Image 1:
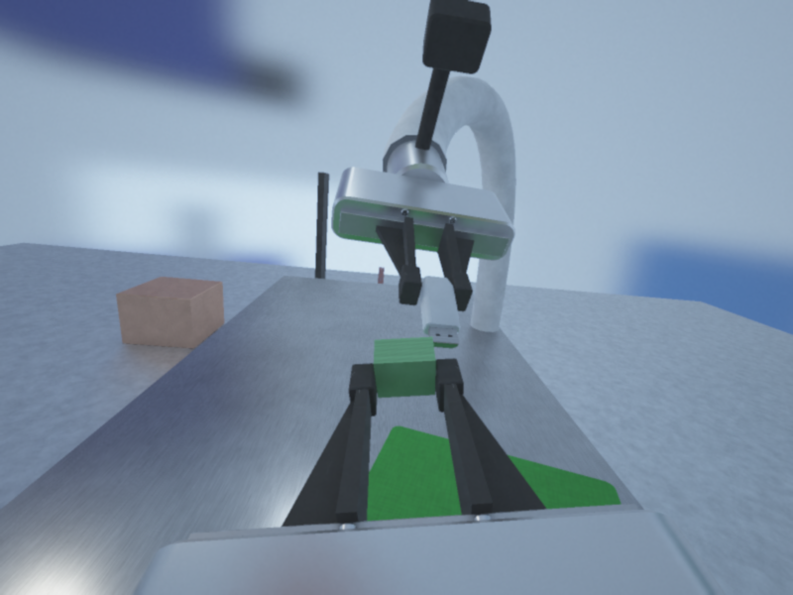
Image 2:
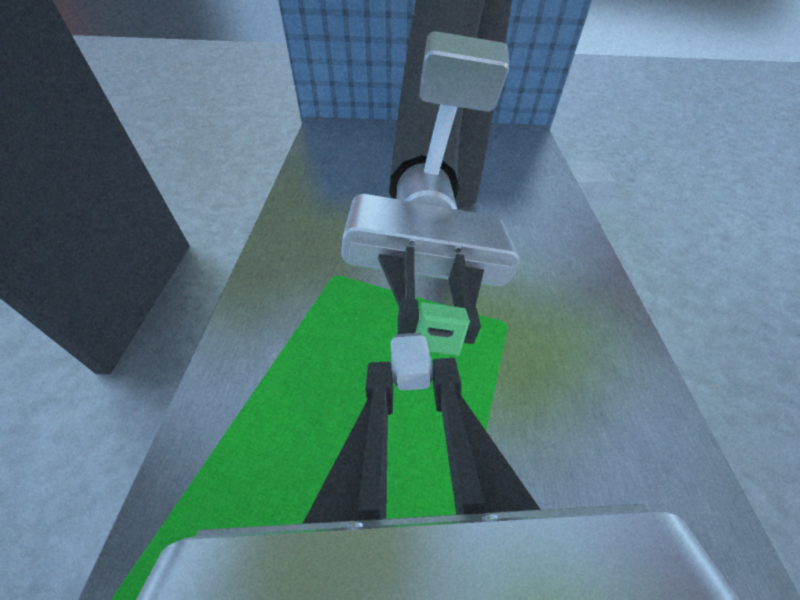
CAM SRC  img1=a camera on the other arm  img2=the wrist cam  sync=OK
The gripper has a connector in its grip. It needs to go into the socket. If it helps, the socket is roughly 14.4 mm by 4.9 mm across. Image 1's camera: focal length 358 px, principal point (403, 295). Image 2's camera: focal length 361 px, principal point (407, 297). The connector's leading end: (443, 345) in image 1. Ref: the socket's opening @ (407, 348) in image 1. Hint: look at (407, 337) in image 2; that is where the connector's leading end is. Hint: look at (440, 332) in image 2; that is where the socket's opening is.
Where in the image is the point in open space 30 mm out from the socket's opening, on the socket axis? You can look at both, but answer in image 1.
(405, 307)

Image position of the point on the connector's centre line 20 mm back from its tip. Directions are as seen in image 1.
(439, 313)

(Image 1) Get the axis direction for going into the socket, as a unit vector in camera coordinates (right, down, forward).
[0.03, 0.61, -0.79]

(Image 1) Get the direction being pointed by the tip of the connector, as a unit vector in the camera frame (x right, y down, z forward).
[0.04, 0.73, -0.68]

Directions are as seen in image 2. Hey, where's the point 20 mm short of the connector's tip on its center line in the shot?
(410, 354)

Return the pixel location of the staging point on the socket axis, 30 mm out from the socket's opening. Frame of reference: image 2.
(447, 367)

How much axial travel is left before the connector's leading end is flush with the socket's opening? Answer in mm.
4 mm

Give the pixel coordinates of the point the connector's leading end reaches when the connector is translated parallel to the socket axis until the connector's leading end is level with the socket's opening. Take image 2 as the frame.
(407, 333)

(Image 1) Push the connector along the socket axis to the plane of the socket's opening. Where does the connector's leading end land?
(444, 351)

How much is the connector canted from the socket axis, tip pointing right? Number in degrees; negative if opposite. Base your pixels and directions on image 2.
-2.6

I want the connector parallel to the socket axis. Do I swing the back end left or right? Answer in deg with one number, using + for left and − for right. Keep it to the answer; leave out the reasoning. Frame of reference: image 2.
2.6

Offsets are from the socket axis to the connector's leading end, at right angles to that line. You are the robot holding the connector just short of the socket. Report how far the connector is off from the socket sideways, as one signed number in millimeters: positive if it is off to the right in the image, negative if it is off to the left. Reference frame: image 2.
-18 mm

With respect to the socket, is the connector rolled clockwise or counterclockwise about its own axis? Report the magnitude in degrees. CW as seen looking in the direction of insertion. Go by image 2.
12.9 deg counterclockwise

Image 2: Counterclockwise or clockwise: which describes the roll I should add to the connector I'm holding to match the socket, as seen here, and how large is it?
Clockwise, 12.9°.

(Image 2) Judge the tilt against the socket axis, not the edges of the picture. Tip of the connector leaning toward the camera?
No
